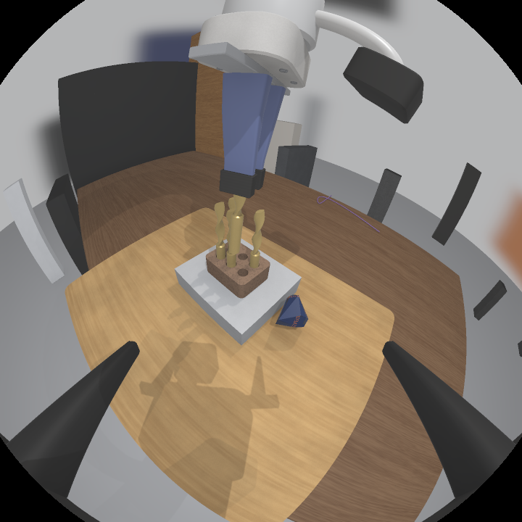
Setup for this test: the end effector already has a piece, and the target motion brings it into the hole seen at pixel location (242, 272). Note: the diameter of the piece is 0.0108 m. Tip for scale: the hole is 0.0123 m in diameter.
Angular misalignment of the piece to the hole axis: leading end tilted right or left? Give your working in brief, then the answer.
Leading end at x=234, y=251
50 mm back along its center line: x=238, y=206
If it were straight, that would be at x=235, y=206
The difference has a component of 3.4 px right
At about 1.19 px/mm, that's 3.4 / 1.19 = 2.9 mm
Its top leans asin(2.9 / 50) = 3° that way, so its leading end points left
Final answer: Left

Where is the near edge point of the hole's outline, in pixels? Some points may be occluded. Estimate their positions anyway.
x=242, y=276

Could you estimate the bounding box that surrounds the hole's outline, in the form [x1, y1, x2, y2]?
[237, 268, 248, 276]

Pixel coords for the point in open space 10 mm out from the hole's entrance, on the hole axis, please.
x=243, y=266

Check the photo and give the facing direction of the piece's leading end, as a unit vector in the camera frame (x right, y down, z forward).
[-0.16, 0.73, 0.66]

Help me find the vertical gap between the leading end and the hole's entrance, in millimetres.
32.9 mm

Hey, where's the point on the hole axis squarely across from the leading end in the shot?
x=244, y=250

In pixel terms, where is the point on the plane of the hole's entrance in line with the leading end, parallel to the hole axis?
x=234, y=273
